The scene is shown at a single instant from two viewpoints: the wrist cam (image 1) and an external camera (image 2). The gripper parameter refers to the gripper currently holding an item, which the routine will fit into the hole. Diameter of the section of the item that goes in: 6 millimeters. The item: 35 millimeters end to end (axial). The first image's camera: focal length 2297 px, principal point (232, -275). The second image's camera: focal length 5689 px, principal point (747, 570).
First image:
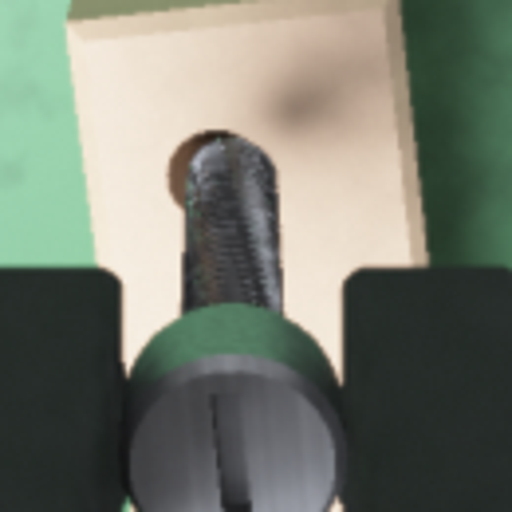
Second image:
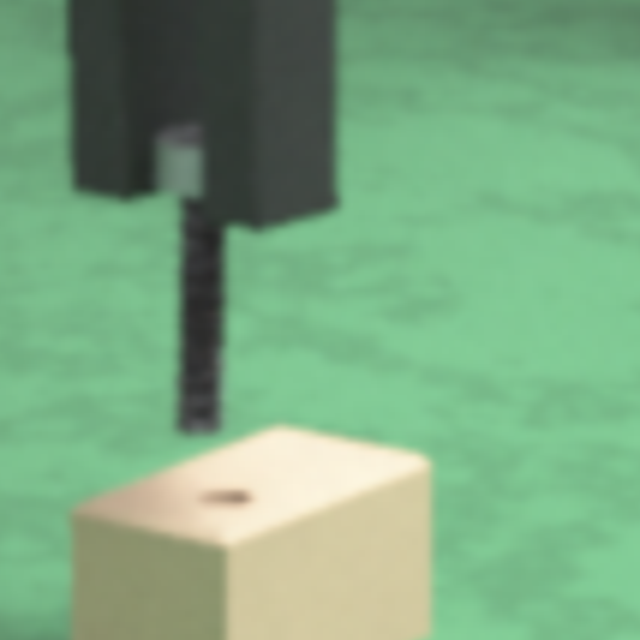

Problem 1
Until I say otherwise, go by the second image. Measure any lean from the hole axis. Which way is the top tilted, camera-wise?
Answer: Away from the camera.

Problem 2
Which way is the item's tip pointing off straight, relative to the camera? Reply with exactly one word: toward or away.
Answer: toward

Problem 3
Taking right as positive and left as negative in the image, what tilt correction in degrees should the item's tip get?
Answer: 2°

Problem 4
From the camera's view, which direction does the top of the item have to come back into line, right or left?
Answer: Left

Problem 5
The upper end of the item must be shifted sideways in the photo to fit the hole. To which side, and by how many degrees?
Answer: Left, 2°

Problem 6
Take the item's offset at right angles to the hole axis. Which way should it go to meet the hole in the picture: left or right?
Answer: Right

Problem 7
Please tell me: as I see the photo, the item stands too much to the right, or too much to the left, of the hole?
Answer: Too much to the left

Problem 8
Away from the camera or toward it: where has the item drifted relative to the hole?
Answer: Toward it
